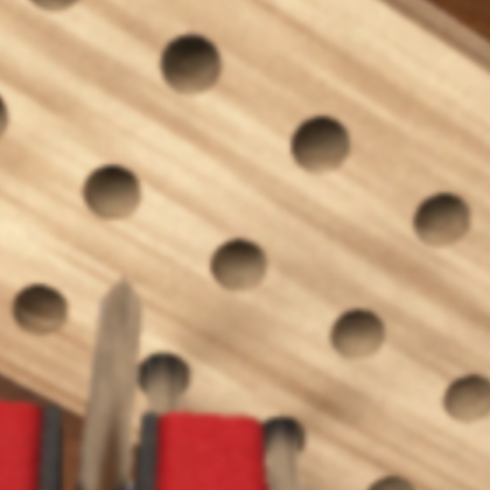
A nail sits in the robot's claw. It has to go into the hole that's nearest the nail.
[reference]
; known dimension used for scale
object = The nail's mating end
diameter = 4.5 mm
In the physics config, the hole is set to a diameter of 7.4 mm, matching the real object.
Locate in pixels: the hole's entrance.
[112, 192]
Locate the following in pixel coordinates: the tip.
[124, 277]
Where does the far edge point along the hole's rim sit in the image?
[110, 220]
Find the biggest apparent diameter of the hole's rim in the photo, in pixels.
60
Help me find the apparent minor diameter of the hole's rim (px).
56
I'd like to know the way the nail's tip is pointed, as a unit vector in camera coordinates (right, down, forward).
[-0.01, -0.59, 0.81]
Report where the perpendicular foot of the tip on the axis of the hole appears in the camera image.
[103, 304]
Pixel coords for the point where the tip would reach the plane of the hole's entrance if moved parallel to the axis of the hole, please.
[130, 168]
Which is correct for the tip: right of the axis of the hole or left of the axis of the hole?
Right
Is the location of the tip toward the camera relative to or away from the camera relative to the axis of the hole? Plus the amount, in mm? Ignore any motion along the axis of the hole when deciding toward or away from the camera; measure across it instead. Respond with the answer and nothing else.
3.3 mm toward
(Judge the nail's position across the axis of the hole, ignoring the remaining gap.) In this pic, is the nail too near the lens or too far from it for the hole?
Too near
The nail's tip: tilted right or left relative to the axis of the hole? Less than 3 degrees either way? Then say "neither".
neither
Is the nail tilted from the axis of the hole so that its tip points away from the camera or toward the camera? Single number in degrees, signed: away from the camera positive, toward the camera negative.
-3.2
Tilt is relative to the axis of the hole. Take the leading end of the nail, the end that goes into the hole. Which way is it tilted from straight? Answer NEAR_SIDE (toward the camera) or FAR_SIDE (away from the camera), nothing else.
NEAR_SIDE
